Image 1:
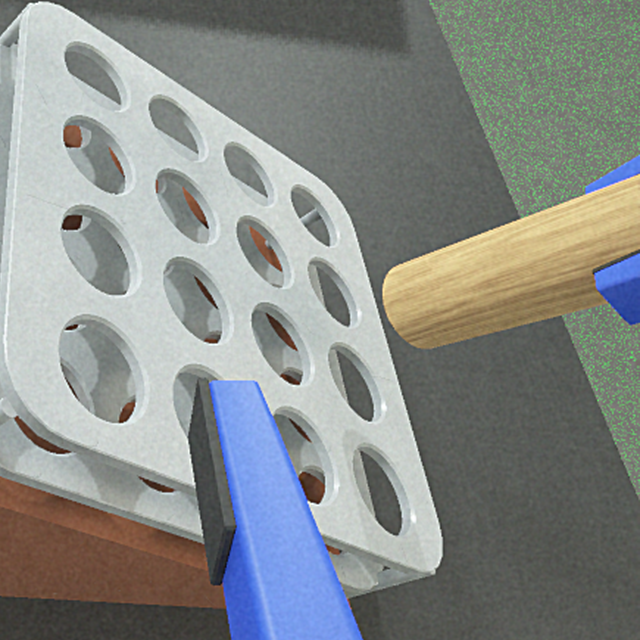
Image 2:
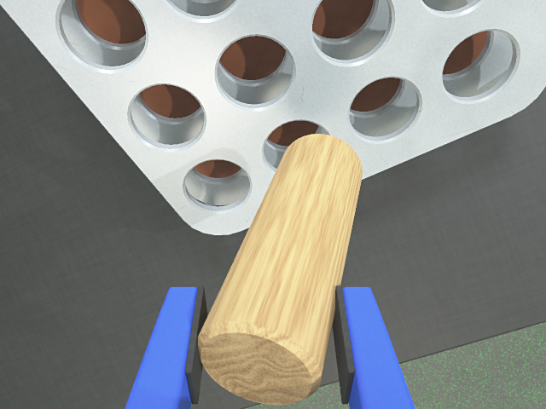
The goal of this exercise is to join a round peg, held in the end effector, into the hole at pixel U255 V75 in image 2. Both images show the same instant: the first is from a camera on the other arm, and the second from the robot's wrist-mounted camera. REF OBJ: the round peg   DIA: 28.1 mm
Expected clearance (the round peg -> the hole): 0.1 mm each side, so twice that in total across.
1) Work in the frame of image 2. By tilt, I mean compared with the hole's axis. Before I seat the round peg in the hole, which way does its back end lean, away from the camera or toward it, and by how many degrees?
Toward the camera, by 7 degrees.

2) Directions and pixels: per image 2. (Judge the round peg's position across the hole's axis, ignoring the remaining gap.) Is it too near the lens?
No

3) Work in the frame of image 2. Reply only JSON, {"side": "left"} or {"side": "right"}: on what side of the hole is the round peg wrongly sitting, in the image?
{"side": "right"}

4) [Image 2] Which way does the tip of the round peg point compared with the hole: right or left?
Right

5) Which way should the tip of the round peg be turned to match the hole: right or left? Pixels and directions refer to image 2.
Left
